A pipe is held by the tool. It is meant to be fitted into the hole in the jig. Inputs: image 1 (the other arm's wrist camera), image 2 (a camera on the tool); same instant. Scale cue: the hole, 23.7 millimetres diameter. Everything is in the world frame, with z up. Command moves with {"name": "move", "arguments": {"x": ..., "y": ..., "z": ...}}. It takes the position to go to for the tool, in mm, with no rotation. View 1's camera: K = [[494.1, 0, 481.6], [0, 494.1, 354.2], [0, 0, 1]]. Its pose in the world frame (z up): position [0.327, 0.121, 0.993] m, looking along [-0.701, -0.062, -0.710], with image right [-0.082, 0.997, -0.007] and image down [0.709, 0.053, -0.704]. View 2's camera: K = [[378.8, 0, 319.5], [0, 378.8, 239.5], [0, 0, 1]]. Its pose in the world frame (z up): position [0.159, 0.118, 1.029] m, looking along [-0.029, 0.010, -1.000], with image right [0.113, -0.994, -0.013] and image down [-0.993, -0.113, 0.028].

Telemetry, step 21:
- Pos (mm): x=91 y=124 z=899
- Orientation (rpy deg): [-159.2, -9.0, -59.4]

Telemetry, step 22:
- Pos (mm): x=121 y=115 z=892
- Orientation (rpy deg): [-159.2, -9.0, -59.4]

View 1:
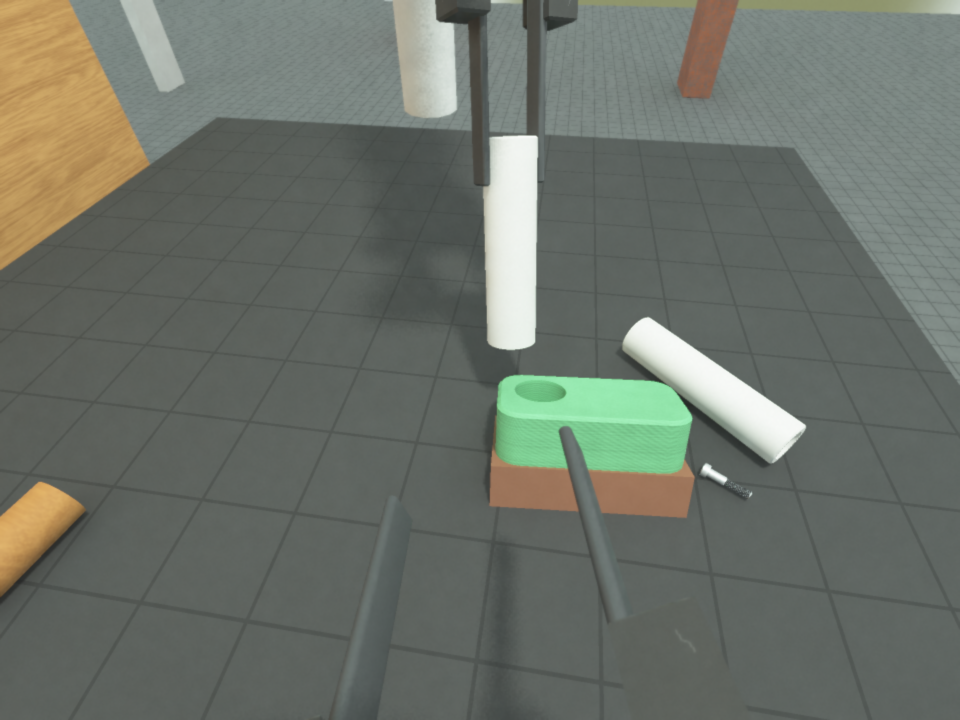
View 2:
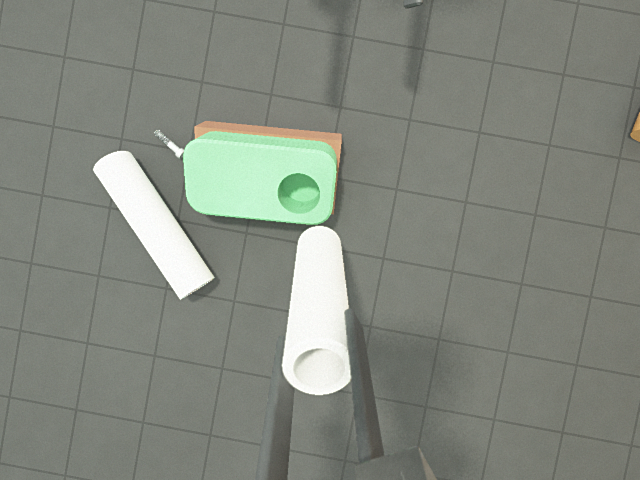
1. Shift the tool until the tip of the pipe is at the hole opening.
{"name": "move", "arguments": {"x": 148, "y": 130, "z": 887}}

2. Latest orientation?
[-159.2, -9.0, -59.4]
